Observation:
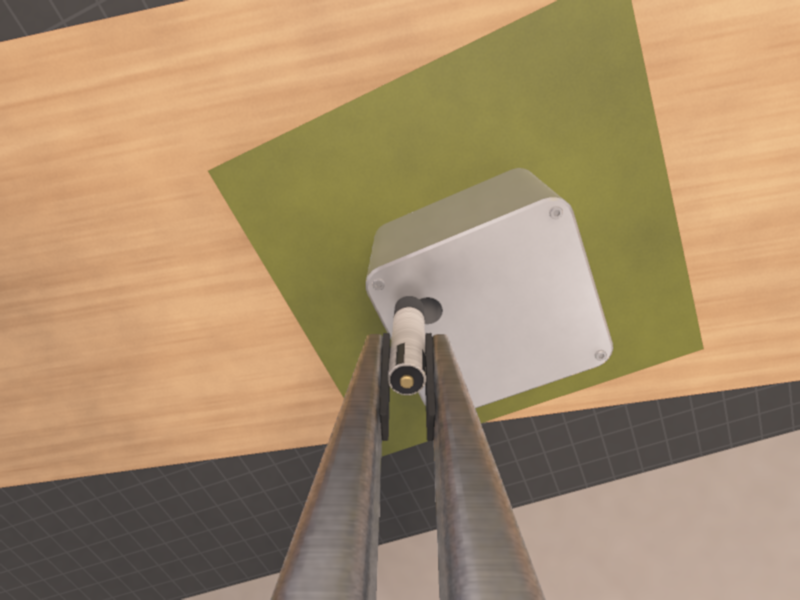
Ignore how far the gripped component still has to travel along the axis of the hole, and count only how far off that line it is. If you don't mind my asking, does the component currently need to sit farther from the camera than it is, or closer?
farther
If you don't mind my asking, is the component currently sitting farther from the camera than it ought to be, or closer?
closer
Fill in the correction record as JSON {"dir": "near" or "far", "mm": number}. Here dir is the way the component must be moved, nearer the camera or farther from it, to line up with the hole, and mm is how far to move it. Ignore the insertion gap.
{"dir": "far", "mm": 2.2}
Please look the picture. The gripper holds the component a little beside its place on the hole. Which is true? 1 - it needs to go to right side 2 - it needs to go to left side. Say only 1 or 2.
1
